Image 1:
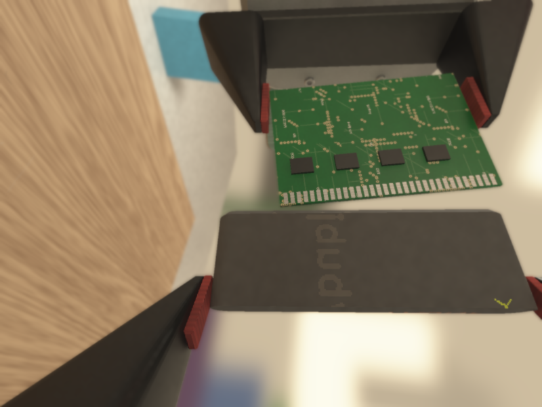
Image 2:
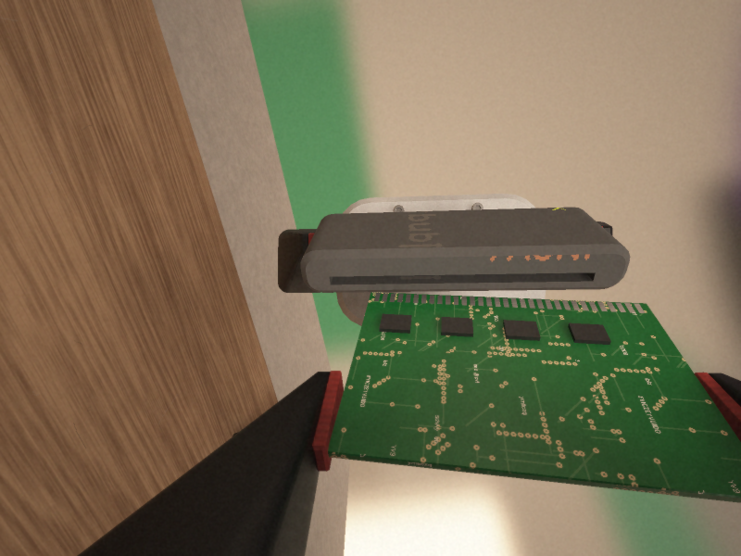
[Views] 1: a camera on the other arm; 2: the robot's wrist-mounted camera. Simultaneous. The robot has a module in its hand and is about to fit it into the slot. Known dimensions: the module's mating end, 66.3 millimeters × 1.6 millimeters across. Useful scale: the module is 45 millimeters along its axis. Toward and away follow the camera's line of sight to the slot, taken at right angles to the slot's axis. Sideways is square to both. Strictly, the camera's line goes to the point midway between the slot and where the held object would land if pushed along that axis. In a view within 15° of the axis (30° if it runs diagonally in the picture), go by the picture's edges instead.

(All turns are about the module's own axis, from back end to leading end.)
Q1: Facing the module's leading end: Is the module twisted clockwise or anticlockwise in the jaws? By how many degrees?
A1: 0°
